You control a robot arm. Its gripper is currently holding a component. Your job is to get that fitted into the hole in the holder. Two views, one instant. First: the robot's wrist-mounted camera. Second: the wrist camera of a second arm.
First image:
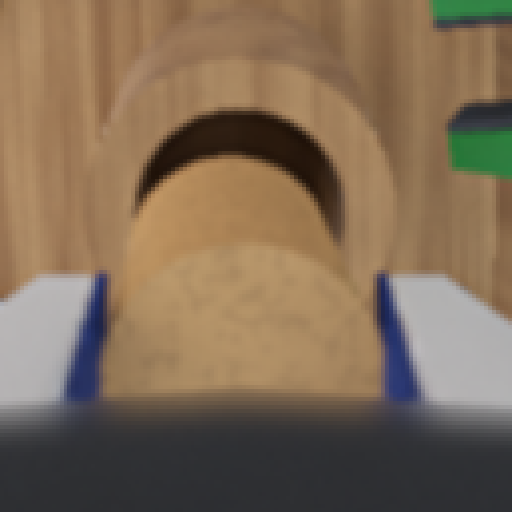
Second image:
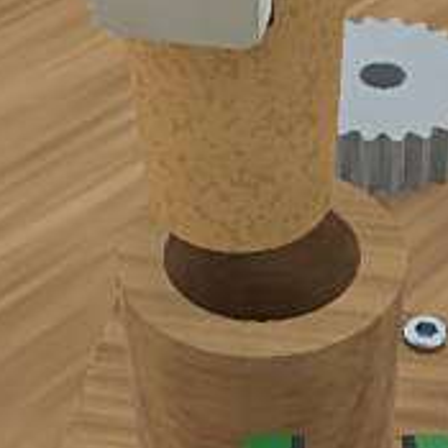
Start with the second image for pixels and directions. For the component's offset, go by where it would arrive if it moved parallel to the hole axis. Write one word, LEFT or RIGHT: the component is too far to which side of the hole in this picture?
LEFT
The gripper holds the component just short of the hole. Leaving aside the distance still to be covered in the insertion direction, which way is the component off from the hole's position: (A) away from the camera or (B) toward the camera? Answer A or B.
A
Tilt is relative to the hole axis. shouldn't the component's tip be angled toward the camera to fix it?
yes
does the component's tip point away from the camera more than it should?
yes
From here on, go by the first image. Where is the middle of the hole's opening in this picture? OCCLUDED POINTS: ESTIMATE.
[239, 212]
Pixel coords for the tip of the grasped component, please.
[229, 254]
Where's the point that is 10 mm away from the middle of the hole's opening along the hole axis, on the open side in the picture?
[239, 237]
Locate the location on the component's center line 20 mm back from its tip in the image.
[235, 312]
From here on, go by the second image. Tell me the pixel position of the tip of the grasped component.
[241, 189]
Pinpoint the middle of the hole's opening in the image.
[262, 253]
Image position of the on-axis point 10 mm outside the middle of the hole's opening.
[260, 182]
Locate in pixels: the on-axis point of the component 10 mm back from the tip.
[238, 114]
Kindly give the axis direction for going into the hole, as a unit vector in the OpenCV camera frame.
[-0.03, 0.71, 0.70]
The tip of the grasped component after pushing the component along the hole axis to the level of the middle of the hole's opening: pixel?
[243, 244]
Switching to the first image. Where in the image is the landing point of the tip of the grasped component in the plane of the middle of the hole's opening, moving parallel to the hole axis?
[230, 234]
